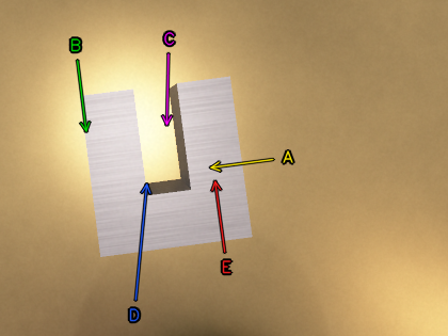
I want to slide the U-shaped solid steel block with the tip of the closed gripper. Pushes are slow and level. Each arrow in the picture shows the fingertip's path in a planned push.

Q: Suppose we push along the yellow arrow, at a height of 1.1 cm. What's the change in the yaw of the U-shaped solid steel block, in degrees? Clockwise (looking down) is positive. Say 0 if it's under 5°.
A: 0
